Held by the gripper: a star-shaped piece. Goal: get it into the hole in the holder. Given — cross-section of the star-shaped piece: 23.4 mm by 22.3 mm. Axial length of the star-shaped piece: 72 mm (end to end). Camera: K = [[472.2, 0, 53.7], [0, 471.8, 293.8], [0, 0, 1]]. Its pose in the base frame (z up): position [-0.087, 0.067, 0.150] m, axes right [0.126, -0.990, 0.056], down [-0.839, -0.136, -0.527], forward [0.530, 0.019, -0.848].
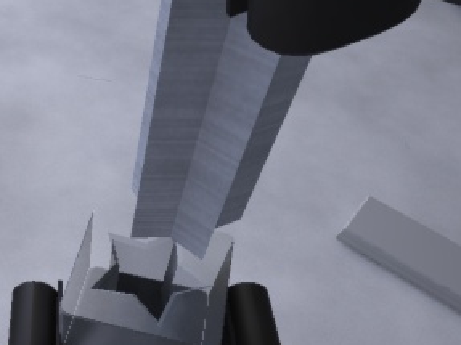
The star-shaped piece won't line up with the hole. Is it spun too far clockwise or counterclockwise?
It's spun 11° too far counterclockwise.
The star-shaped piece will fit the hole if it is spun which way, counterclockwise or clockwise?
clockwise
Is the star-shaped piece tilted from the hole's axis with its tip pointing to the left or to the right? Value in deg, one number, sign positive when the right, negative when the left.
0
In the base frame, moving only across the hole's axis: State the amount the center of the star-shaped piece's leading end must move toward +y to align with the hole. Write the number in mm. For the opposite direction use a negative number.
4
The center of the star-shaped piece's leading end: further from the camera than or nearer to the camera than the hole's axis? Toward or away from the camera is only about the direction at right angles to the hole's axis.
Further
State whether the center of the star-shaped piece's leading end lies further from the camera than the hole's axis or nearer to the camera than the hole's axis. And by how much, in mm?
Further, 6 mm
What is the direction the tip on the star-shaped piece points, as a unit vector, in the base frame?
[-0.05, -0.08, -1.00]
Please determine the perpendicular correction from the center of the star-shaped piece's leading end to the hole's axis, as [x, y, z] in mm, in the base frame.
[-4.9, 3.9, -0.2]
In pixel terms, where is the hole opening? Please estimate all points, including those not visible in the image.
(150, 270)
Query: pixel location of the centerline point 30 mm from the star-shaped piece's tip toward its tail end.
(217, 81)
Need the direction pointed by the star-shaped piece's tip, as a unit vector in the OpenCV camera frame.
[0.01, 0.58, 0.82]
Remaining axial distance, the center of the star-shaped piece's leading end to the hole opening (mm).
12 mm
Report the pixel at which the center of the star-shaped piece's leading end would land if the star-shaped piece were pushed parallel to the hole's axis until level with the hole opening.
(168, 255)
